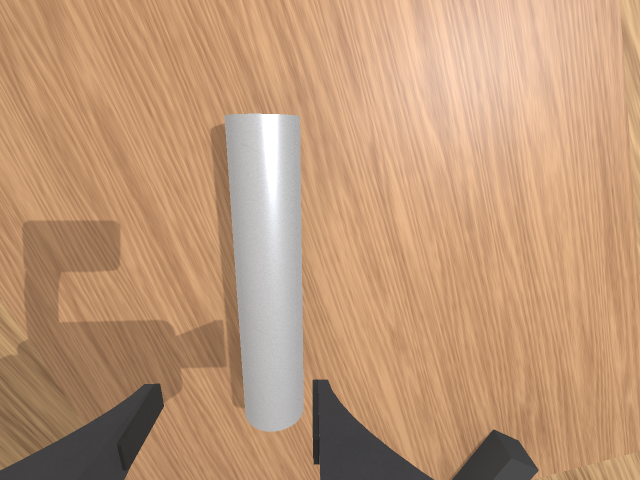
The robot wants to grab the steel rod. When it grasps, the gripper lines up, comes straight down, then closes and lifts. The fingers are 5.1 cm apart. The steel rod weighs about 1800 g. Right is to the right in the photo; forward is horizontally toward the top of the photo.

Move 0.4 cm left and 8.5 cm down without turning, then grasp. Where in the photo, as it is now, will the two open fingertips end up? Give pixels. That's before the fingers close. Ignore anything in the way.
(217, 290) and (306, 288)

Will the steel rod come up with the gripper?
No.

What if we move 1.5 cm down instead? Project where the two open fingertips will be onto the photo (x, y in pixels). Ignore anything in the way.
(178, 367) and (312, 363)

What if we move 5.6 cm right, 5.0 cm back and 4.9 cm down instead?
(323, 406) and (421, 403)

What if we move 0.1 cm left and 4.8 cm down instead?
(202, 322) and (310, 320)

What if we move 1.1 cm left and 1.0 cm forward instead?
(125, 369) and (279, 365)

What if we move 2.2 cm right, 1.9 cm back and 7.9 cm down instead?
(262, 323) and (351, 321)

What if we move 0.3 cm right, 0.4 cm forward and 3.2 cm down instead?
(200, 333) and (320, 330)
